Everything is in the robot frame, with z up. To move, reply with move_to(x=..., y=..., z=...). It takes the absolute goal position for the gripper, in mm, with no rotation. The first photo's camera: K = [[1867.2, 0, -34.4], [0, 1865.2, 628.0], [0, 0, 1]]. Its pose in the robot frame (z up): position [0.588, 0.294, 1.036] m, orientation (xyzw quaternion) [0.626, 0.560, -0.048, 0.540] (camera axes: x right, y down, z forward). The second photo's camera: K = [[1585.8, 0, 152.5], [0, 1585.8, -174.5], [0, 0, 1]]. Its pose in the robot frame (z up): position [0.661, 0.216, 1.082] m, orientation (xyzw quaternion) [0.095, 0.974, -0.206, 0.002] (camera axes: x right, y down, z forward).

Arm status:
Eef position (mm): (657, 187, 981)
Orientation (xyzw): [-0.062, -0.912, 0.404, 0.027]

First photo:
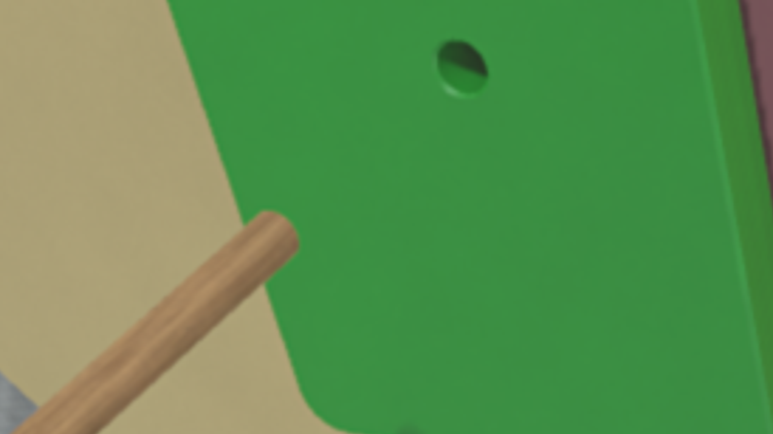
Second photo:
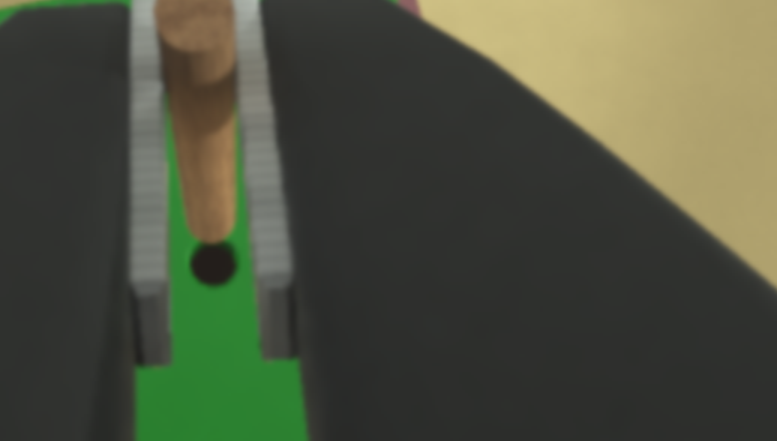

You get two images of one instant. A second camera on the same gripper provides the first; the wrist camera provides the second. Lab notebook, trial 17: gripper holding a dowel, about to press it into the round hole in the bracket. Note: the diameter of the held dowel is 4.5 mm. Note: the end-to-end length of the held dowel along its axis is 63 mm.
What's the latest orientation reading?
[-0.062, -0.912, 0.404, 0.027]

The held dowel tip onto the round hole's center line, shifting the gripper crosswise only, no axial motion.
move_to(x=657, y=187, z=981)
